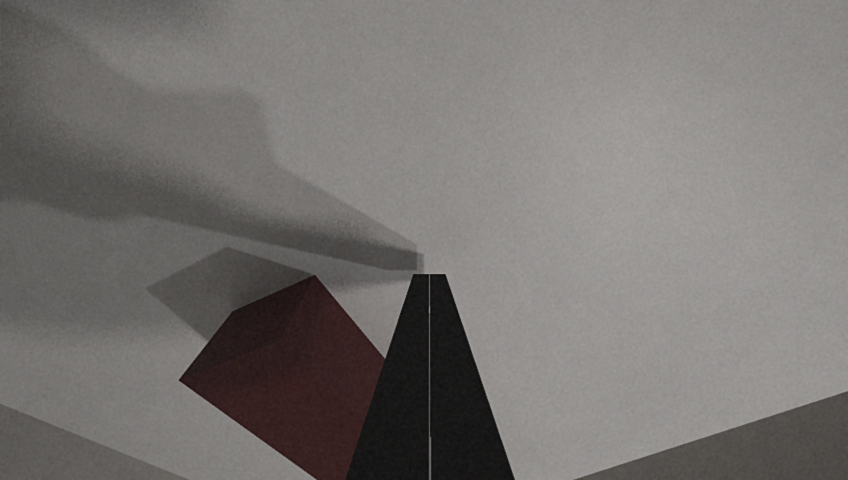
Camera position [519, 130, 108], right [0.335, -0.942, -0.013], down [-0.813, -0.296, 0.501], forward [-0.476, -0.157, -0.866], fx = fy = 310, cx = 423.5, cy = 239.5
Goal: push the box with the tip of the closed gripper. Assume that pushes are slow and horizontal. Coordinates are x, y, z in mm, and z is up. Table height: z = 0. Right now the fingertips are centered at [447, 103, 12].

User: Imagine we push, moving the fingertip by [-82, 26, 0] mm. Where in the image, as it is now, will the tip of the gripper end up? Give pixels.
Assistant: [324, 391]

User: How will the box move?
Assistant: It slides along with almost no turn.

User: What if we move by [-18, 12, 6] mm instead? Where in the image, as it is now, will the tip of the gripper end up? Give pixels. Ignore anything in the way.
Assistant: [383, 320]

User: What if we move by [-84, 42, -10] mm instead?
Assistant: [300, 369]
